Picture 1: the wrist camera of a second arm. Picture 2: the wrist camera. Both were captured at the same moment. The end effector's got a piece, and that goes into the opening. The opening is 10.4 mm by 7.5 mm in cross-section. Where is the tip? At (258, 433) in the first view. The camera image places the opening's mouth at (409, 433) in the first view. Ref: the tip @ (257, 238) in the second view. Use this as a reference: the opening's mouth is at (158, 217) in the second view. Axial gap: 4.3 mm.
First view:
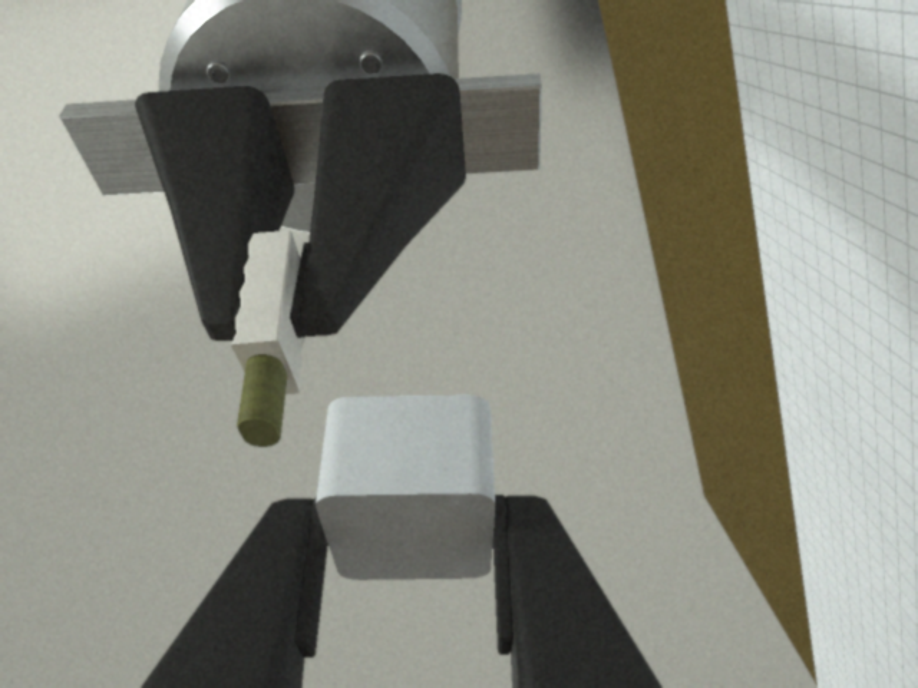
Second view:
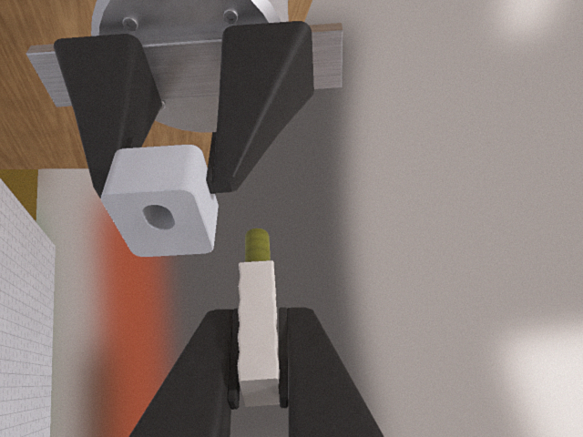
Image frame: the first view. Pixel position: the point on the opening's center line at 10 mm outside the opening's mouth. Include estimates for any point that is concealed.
(411, 382)
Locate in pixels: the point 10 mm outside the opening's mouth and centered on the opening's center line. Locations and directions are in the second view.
(152, 249)
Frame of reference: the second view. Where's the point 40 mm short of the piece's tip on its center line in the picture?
(260, 390)
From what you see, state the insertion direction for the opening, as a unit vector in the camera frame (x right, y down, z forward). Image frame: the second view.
[-0.02, -0.78, 0.63]
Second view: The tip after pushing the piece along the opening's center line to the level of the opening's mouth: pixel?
(257, 226)
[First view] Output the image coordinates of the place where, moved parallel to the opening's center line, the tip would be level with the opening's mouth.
(254, 456)
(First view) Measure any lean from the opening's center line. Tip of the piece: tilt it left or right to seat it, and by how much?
Left by 3°
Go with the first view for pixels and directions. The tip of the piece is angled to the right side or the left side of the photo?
It is angled to the right side.
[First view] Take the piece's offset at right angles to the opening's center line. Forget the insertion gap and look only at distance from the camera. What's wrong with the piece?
Too far from the camera.
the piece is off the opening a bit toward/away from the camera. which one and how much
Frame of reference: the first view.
away, 10.8 mm
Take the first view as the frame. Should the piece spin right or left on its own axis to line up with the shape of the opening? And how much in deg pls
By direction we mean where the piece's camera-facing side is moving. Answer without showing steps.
Right, 3 degrees
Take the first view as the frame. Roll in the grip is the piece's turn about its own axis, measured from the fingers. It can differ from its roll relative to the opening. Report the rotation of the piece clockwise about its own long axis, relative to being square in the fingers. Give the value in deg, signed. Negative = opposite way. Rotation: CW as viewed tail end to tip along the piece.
0
